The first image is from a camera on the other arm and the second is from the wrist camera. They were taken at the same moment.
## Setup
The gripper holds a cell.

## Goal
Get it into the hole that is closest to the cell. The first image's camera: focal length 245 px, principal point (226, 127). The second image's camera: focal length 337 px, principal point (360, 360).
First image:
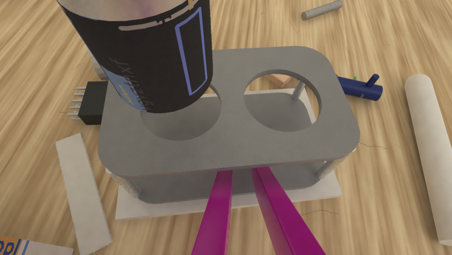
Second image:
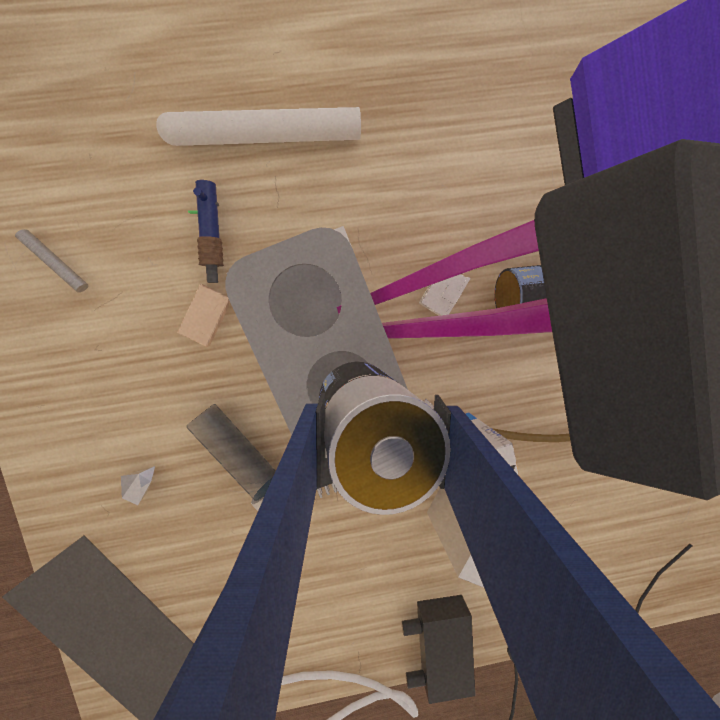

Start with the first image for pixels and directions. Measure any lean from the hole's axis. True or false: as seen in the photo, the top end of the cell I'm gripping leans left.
True

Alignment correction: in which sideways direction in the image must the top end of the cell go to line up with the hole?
Right

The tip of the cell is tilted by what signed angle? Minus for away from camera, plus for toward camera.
-4°

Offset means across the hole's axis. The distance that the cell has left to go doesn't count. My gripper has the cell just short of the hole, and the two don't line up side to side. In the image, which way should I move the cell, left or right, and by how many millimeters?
Right, 3.4 mm

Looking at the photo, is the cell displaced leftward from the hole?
Yes

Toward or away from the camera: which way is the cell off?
Toward the camera

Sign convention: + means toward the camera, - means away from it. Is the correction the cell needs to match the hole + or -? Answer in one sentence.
The correction is -.
